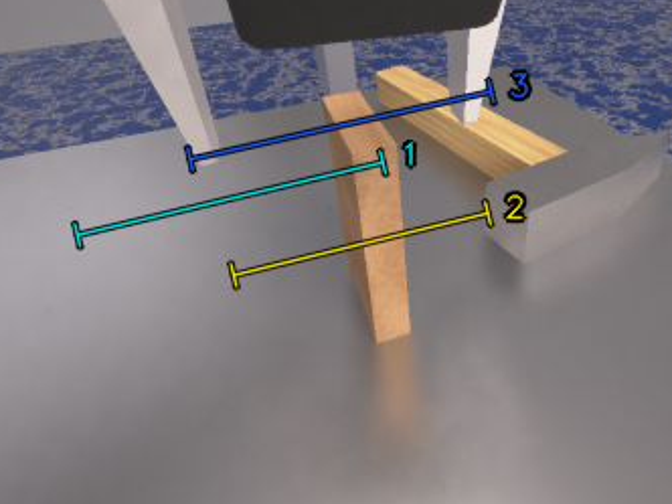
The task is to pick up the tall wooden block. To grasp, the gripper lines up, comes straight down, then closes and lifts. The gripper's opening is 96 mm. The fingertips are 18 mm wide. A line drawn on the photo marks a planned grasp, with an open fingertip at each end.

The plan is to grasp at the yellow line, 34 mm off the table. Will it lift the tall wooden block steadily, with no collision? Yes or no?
Yes
